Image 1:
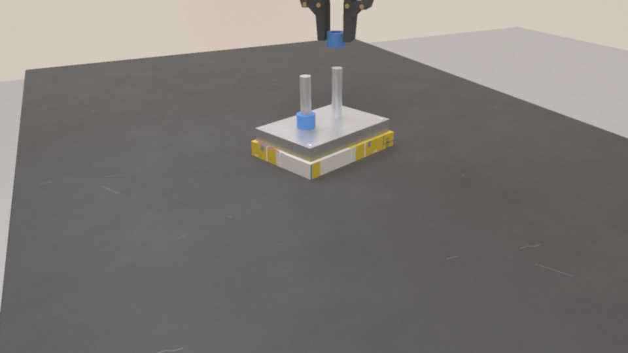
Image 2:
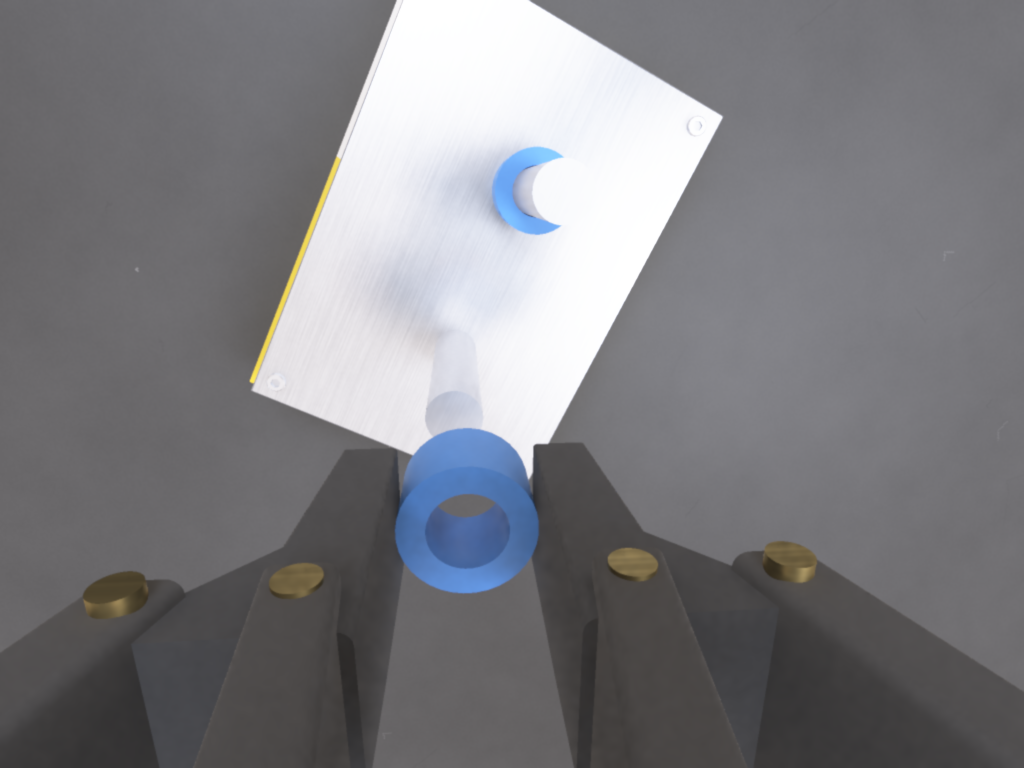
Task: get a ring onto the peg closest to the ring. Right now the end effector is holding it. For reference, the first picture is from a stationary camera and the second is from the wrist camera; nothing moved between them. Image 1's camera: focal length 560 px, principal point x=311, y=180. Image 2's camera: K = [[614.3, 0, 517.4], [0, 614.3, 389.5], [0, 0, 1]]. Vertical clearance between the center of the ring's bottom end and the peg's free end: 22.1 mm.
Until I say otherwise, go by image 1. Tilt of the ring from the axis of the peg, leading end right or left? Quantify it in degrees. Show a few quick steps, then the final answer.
Leading end at x=336, y=46
10 mm back along its center line: x=336, y=36
If it were straight, that would be at x=336, y=36
The difference has a component of 0.0 px left
At about 0.96 px/mm, that's 0.0 / 0.96 = 0.0 mm
Its rear end leans asin(0.0 / 10) = 0° that way
So: 0°
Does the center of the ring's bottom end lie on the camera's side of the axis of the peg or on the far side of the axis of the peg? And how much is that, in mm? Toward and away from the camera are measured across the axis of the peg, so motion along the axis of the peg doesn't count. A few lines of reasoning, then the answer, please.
Image 1: leading end at x=336, y=46, peg at x=337, y=67
Image 2: leading end at x=466, y=484, peg at x=454, y=418
Let g be the gap along the axis, d the offset away from image 1's camera, and s the offset to the right in image 1
s ≈ -0.9 mm
In image 1 it looks 22.3 mm out along the axis: 0.97 g + 0.24 d = 22.3
In image 2 it looks 10.7 mm out along the axis: 0.35 g + 0.88 d + 0.32 s = 10.7
Solving: g = 22.1 mm, d = 3.7 mm
So: 3.7 mm to the far side
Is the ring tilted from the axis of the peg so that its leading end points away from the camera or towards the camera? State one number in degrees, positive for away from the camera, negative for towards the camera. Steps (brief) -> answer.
If it were straight, the ring would be seen about 78° from end-on
It's seen about 78° from end-on
Its rear end leans 78 - 78 = 0°
So: 0
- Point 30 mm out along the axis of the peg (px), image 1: x=337, y=39
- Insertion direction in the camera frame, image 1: [0.01, 0.91, 0.42]
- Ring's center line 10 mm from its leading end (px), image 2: x=467, y=515
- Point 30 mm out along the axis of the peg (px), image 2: x=452, y=490
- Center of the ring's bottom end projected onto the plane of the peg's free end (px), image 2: x=464, y=433
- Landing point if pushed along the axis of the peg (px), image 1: x=336, y=67
